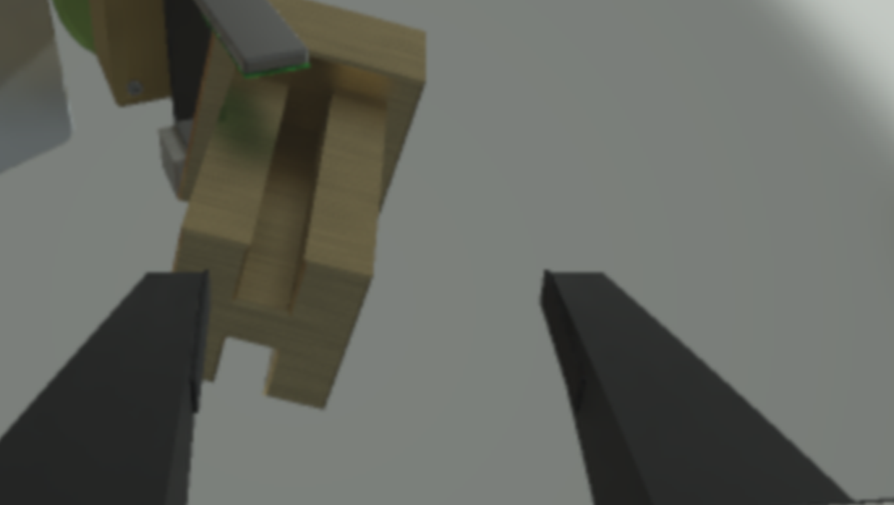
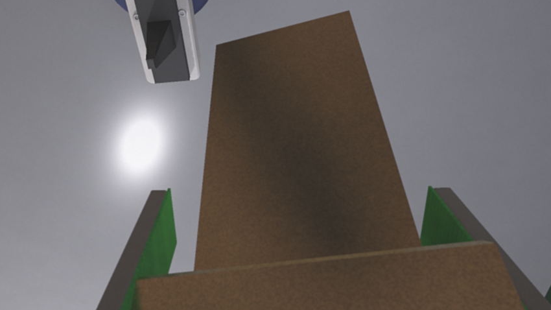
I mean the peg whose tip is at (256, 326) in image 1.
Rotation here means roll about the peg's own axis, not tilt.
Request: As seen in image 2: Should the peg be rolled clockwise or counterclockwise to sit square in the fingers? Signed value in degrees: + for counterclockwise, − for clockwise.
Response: -15
